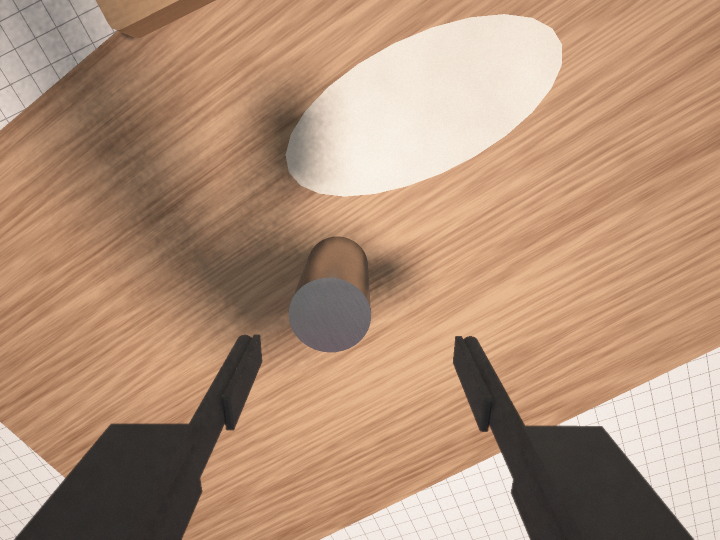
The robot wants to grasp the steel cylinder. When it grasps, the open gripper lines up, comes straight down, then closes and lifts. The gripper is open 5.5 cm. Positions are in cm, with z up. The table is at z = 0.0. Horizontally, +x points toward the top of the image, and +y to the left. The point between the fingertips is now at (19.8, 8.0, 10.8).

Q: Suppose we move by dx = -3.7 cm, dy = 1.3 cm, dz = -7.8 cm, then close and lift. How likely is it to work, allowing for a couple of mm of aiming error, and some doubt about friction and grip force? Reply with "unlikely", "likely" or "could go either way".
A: unlikely
